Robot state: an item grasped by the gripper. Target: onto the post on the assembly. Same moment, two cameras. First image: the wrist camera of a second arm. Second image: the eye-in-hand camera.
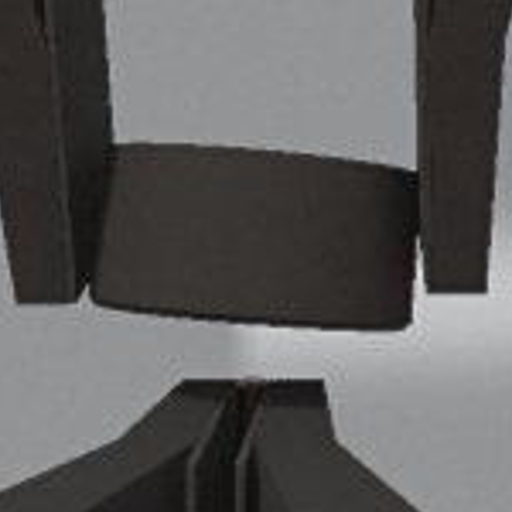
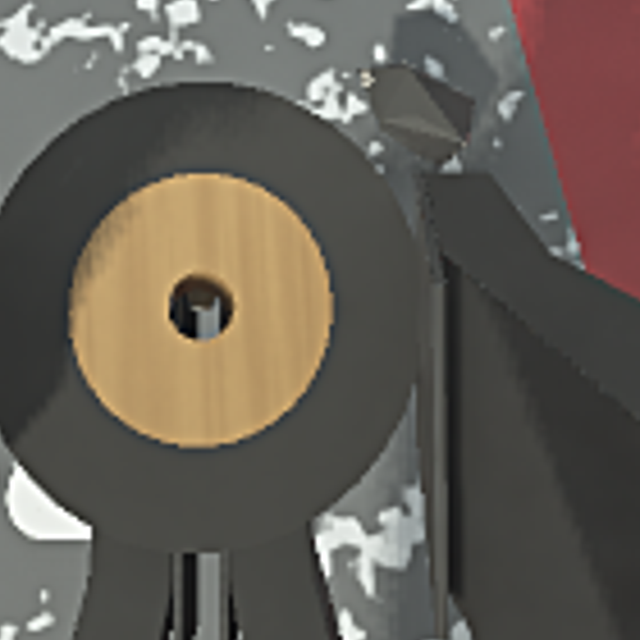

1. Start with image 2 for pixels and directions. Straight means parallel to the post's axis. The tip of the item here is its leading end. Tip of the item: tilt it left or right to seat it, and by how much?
Right by 4.4°
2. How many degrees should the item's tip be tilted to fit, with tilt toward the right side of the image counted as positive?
4.4°
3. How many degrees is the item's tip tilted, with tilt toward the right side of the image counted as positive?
-4.4°
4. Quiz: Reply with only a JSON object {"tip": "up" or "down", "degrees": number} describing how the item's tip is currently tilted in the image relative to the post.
{"tip": "down", "degrees": 9.7}
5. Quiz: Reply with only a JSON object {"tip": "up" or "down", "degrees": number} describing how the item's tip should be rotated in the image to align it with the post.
{"tip": "up", "degrees": 9.7}
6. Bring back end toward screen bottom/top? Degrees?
Toward screen bottom, 9.7°
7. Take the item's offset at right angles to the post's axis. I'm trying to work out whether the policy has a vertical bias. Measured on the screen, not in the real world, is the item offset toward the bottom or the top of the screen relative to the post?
Bottom
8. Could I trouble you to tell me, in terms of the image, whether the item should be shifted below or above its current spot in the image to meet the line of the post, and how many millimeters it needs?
Above, 2 mm
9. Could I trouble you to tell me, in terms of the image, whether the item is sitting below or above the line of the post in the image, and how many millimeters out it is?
Below, 2 mm
